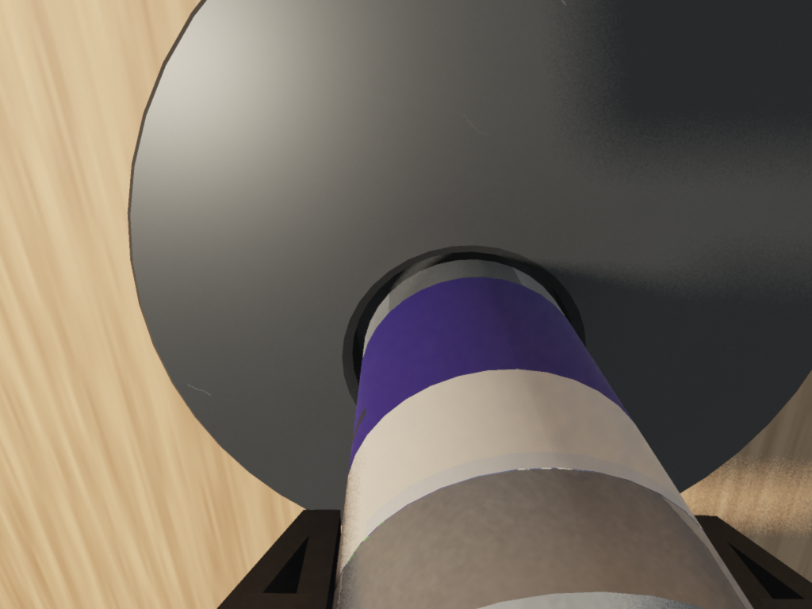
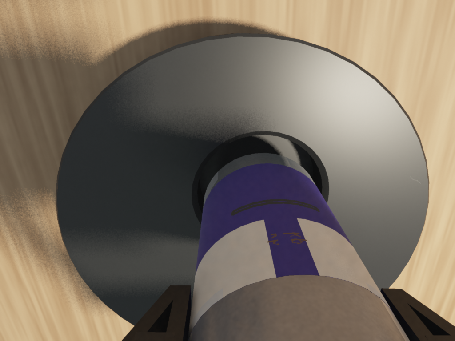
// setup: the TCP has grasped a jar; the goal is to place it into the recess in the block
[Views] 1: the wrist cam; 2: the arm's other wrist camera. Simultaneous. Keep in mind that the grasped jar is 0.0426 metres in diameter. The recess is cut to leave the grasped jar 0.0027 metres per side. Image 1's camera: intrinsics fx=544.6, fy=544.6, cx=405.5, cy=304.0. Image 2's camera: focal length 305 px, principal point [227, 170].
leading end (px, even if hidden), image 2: [259, 203]
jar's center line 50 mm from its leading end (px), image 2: [283, 313]
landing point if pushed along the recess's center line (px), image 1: [464, 351]
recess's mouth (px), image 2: [260, 197]
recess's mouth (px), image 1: [463, 361]
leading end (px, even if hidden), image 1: [464, 351]
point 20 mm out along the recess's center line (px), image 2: [267, 228]
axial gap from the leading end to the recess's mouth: 0.2 mm
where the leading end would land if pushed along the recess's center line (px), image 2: [259, 202]
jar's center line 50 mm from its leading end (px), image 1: [508, 543]
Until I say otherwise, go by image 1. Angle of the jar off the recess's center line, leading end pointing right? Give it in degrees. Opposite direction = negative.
0
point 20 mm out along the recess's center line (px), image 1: [475, 417]
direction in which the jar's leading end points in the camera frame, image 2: [-0.01, -0.41, 0.91]
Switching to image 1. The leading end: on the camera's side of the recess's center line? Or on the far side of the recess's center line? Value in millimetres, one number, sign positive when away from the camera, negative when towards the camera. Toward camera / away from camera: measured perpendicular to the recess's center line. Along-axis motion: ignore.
-2.5
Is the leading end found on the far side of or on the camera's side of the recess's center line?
camera's side
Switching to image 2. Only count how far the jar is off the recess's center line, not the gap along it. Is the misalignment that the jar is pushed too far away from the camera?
Yes
